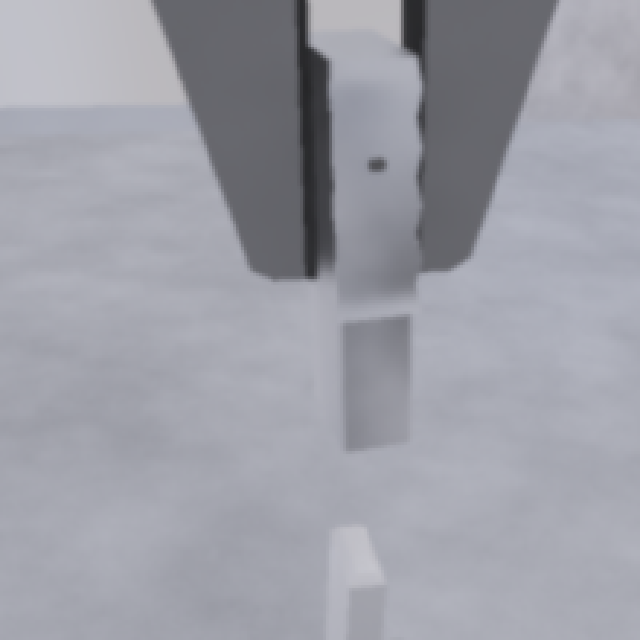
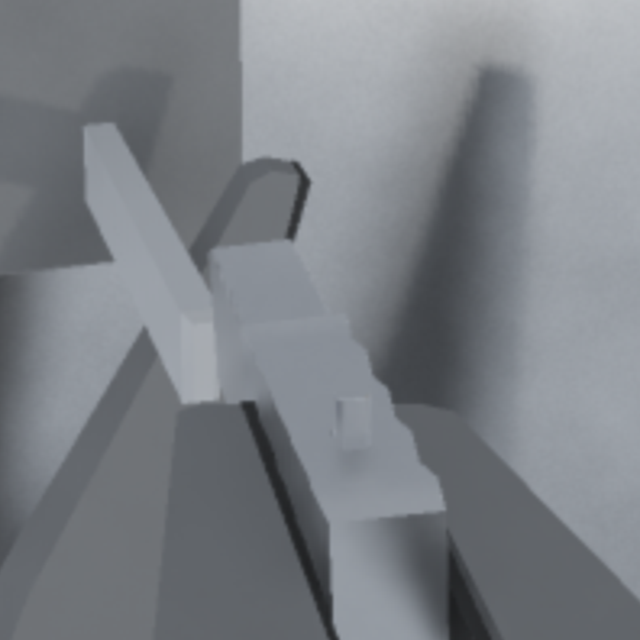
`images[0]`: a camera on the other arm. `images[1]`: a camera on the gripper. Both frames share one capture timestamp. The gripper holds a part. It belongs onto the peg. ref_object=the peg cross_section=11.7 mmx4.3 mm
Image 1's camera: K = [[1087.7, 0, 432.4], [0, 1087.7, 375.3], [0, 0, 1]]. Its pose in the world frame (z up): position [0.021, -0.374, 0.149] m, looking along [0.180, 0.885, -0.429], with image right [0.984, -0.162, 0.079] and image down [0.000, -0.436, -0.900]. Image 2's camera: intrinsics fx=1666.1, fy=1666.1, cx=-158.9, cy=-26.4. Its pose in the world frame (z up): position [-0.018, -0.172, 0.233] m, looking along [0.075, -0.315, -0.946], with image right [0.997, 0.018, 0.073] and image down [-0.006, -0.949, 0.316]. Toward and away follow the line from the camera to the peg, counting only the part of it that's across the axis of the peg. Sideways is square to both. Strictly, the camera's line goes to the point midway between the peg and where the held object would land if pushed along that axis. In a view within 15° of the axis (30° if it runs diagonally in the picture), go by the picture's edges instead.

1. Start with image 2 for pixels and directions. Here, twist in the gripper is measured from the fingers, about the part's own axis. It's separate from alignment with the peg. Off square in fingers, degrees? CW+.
-7.5°
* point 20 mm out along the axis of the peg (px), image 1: [366, 395]
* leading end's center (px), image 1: [361, 417]
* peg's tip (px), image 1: [357, 548]
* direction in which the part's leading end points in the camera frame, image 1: [-0.01, 0.89, 0.45]
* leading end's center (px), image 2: [254, 311]
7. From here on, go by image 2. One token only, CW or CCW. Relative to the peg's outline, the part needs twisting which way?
CW
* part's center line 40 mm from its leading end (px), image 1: [353, 87]
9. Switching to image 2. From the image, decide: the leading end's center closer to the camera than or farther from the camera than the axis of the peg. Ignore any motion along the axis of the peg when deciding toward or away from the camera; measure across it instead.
closer
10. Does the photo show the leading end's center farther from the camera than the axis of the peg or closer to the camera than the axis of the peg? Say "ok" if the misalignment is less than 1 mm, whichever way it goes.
closer
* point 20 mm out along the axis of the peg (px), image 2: [259, 469]
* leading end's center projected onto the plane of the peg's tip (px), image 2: [223, 261]
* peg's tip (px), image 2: [203, 361]
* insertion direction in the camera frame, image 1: [-0.08, 0.90, 0.43]
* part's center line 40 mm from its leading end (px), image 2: [372, 571]
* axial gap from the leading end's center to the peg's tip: 11 mm
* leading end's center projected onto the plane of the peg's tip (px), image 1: [357, 492]
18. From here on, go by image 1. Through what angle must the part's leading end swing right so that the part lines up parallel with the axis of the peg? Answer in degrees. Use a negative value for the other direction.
-4.1
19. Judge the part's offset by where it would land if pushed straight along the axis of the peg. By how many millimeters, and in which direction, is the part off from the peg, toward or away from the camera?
12 mm away from the camera
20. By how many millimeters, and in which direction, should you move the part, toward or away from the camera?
12 mm toward the camera
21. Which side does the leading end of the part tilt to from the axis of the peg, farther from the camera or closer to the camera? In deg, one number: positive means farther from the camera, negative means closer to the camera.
0.9
